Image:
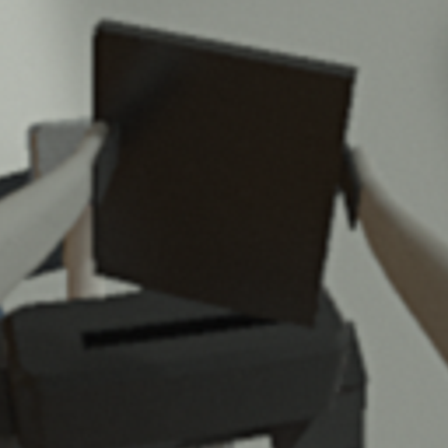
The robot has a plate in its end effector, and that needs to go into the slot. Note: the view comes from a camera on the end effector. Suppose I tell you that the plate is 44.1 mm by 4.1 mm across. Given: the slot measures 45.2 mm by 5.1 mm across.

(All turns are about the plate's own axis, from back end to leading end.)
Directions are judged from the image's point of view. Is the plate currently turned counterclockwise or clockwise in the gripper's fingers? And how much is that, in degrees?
clockwise, 13°
